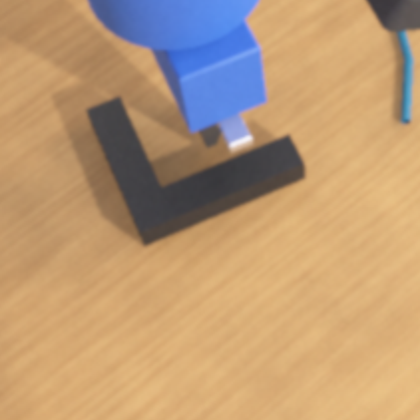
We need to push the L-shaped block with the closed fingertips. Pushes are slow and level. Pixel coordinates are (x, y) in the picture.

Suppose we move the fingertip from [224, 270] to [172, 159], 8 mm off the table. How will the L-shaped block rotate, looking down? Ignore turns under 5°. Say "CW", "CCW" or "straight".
straight

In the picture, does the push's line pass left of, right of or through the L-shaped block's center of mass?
Through it

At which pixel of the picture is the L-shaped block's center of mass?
[180, 175]

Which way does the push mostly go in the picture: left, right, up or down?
up
